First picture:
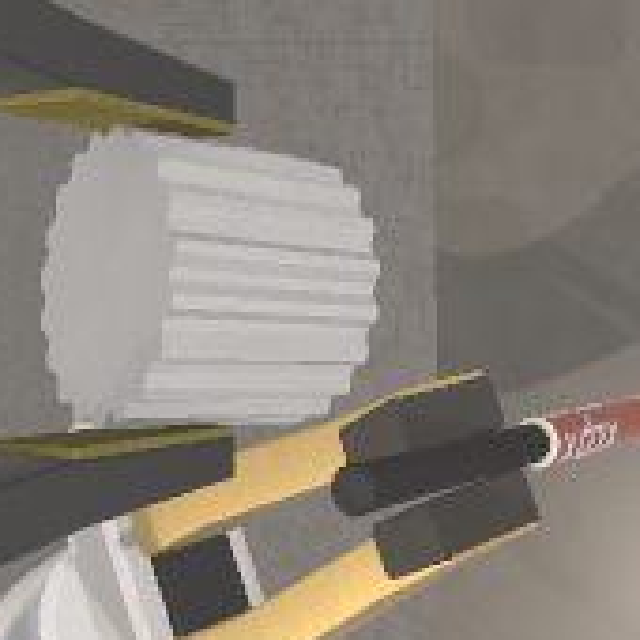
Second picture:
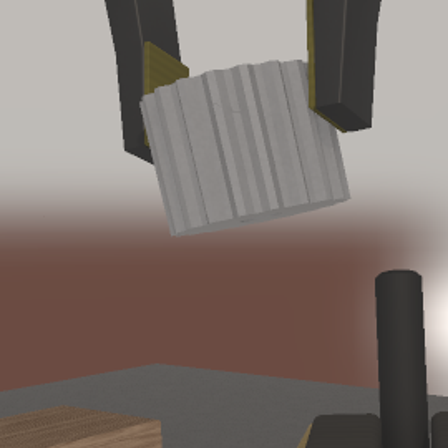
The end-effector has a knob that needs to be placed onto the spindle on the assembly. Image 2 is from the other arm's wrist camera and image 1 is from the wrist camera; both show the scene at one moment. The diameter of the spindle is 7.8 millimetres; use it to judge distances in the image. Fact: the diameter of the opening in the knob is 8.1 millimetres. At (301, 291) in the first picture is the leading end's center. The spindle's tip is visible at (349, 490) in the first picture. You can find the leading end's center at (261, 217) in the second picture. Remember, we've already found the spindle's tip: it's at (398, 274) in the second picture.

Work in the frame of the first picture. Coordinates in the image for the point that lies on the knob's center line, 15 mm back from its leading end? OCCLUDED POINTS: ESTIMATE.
(183, 282)
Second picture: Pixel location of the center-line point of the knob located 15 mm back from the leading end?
(243, 135)
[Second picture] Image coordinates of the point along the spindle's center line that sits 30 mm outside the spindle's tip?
(390, 100)
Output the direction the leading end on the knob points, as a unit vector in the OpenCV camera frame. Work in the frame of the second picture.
[0.21, 0.97, 0.13]
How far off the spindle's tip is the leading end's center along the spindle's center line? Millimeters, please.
15.3 mm
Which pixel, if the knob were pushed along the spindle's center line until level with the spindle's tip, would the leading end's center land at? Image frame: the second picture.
(263, 299)
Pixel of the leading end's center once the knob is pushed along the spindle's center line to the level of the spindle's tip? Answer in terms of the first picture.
(376, 294)
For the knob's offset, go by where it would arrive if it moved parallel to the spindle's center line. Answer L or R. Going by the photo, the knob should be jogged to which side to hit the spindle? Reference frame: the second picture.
R
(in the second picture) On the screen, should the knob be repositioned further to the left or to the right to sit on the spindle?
It should be repositioned further to the right.
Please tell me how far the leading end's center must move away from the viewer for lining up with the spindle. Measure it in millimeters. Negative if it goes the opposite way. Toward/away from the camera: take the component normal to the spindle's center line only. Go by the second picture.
-16.8
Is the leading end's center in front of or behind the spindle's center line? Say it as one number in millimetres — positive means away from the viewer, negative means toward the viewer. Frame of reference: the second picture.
16.8
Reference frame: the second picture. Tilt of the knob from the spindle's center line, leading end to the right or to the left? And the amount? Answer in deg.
10° right
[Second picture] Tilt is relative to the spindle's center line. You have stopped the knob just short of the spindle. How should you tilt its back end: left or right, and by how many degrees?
Right, 10°
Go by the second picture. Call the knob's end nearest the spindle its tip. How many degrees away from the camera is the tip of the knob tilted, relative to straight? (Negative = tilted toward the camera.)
14°
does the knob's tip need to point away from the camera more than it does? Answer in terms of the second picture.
no
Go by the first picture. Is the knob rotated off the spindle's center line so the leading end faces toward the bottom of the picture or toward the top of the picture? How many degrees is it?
5° down
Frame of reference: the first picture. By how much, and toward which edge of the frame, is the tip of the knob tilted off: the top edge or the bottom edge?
5° toward the bottom edge
